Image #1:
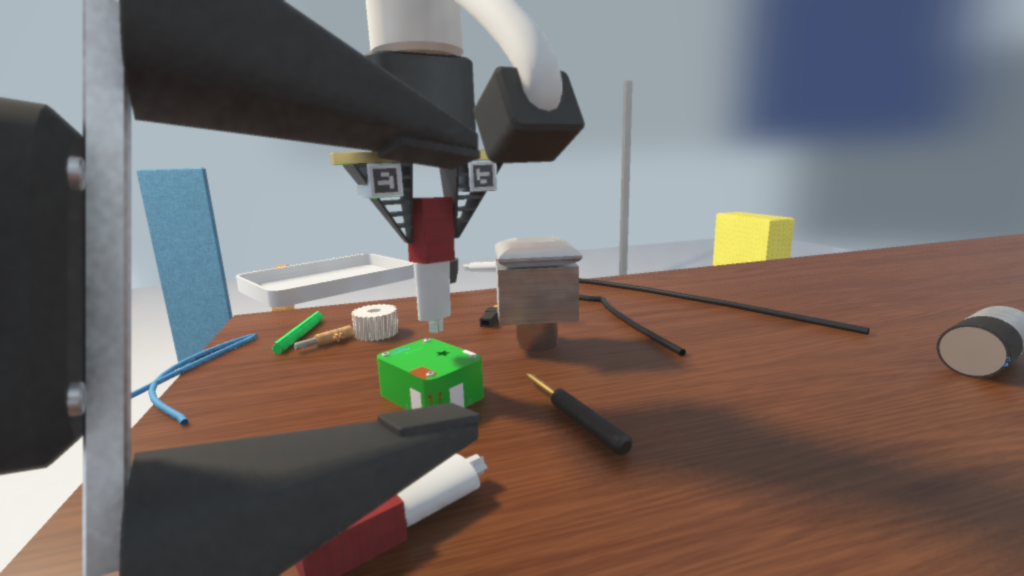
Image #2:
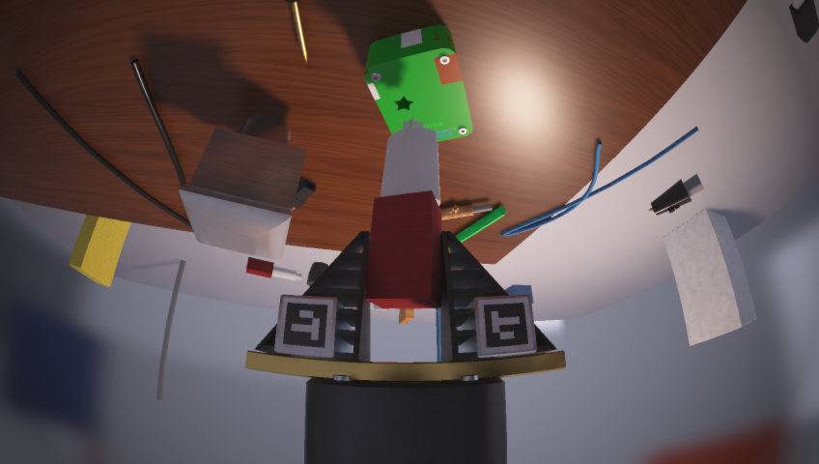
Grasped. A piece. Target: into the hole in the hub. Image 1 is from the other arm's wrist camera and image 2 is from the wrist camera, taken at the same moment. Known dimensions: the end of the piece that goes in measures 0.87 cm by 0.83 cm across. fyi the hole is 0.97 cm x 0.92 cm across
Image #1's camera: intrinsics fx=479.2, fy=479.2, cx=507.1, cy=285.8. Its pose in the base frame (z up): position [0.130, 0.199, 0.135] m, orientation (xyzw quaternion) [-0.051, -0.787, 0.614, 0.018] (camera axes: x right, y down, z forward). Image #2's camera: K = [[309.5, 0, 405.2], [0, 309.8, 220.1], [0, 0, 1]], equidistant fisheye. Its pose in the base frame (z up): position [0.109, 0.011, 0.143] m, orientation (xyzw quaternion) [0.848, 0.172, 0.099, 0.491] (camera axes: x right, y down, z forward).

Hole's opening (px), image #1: (443, 353)
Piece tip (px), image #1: (435, 331)
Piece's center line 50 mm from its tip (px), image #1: (431, 247)
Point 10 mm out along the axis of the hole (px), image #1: (442, 337)
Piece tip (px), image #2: (412, 123)
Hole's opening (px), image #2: (403, 104)
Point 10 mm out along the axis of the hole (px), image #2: (403, 117)
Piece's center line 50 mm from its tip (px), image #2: (408, 225)
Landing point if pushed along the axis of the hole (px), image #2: (412, 102)
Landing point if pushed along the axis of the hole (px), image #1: (437, 355)

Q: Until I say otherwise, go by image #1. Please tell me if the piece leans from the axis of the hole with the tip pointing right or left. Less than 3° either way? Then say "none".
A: none

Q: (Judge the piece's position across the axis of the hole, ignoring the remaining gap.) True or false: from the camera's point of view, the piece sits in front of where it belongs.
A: True

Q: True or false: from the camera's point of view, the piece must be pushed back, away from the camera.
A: True

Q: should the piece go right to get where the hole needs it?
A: yes

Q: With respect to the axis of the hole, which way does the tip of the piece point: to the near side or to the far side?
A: Near side

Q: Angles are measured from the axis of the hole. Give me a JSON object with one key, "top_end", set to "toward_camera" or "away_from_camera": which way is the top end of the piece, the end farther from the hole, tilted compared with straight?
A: {"top_end": "away_from_camera"}

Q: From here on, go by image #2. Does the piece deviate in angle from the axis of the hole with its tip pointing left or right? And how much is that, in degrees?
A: Right, 3°

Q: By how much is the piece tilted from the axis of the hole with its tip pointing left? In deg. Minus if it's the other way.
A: -3
